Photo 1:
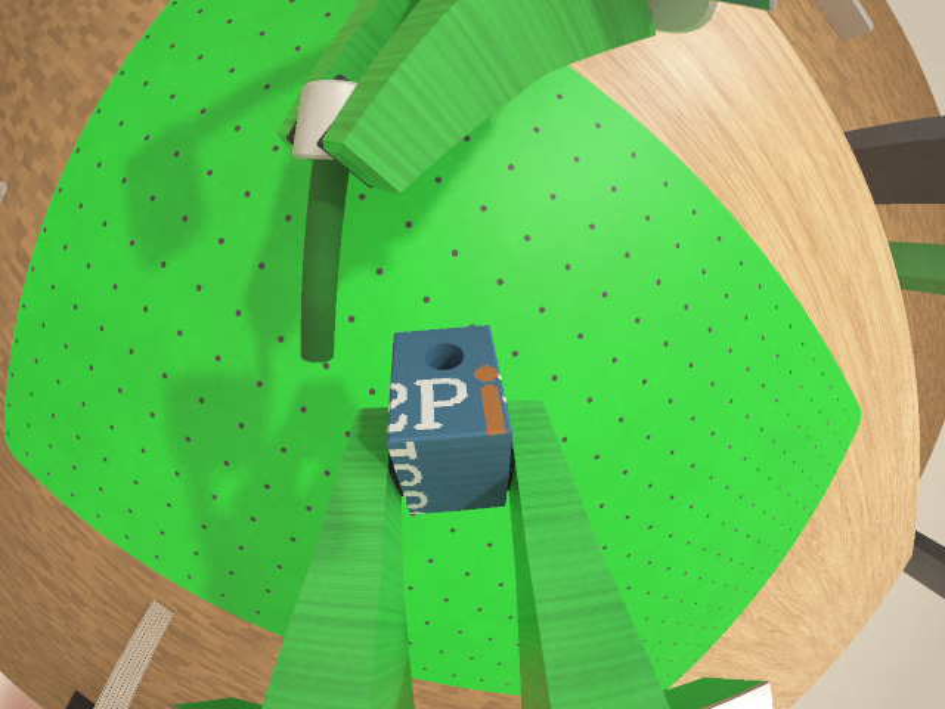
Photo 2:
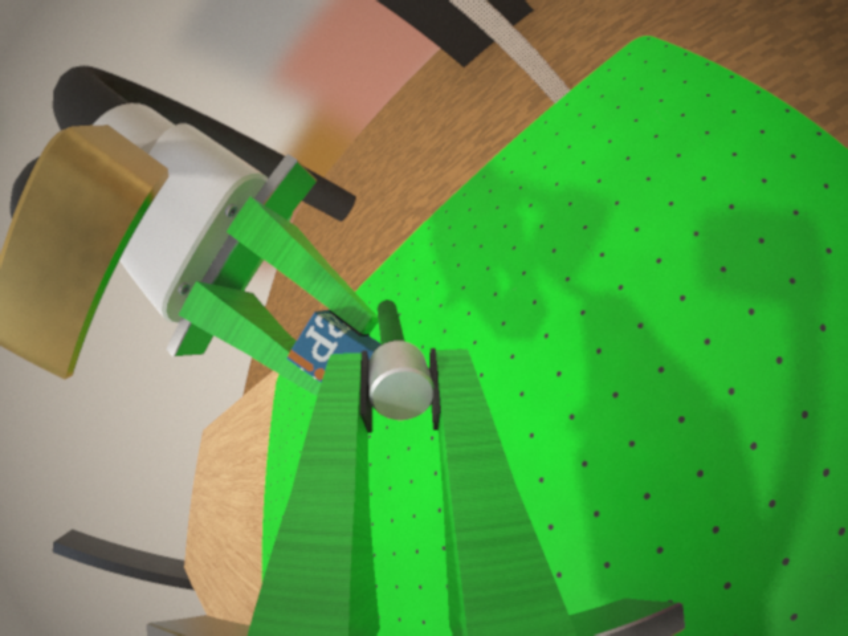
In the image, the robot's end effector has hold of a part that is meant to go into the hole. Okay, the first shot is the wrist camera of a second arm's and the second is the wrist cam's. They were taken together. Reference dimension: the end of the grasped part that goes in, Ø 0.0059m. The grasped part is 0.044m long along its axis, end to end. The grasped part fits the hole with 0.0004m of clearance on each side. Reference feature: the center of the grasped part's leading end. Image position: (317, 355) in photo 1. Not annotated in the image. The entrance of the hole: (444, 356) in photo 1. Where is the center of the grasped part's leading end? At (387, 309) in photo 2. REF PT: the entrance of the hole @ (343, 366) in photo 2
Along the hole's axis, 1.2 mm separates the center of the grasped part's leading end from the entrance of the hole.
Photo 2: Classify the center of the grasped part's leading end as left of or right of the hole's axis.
Right
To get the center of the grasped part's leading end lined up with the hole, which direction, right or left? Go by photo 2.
Left
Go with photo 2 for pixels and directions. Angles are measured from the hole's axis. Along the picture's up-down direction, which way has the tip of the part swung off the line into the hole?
Upward
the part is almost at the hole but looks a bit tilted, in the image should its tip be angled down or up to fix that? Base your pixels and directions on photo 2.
its tip should be angled down.
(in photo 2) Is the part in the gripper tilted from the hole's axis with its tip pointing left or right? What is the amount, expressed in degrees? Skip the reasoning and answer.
Left, 7°
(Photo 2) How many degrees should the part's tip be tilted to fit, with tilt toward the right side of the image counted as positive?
7°
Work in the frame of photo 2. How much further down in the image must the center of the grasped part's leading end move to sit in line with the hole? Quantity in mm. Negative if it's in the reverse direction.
17.6
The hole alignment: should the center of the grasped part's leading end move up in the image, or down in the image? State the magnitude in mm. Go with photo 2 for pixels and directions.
Down, 17.6 mm
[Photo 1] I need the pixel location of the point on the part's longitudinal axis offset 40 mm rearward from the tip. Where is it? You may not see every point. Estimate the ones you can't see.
(338, 115)
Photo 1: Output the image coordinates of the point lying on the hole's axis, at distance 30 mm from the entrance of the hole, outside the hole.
(429, 180)
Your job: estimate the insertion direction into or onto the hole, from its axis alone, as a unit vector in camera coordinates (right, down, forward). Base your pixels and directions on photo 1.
[0.02, 0.74, 0.67]
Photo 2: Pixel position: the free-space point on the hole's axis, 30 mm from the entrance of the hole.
(321, 390)
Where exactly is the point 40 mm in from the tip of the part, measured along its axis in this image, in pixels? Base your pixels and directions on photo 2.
(400, 384)
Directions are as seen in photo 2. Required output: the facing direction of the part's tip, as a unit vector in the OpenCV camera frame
[-0.16, -0.40, 0.90]
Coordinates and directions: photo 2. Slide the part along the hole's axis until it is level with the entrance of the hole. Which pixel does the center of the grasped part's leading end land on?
(387, 308)
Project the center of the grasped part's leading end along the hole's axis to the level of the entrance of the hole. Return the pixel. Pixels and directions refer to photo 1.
(319, 360)
